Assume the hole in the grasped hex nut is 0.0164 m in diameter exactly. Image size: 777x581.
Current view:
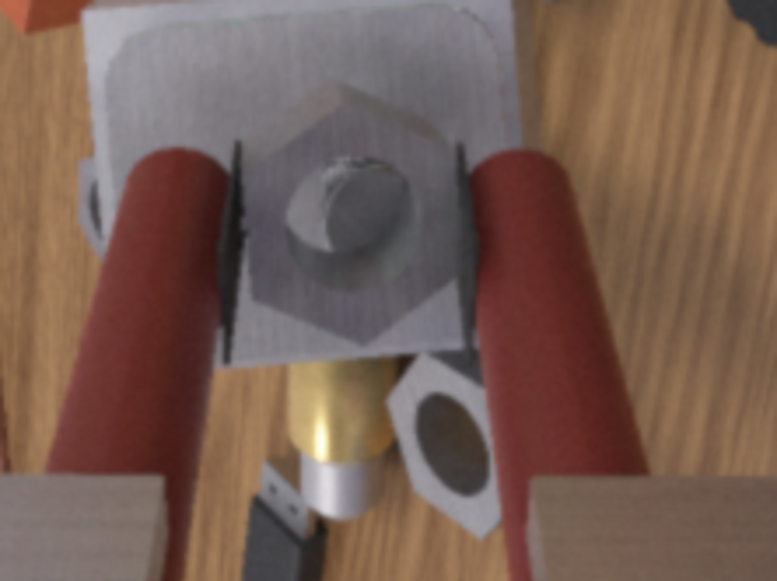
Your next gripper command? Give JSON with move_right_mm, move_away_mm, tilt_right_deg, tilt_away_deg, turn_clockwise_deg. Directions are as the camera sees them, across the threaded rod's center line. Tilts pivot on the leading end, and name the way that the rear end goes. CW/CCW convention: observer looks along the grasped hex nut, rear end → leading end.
{"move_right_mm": 4.9, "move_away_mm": 6.0, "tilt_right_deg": -7, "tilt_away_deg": 0, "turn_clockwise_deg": 0}
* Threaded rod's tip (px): (380, 225)
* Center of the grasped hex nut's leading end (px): (341, 189)
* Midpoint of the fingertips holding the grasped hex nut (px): (348, 194)
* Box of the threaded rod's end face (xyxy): [325, 171, 434, 279]
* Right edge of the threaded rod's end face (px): (434, 223)
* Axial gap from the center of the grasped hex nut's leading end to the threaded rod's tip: 3 mm
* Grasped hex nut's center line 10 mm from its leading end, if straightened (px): (340, 216)
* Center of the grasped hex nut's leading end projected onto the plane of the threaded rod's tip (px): (341, 182)
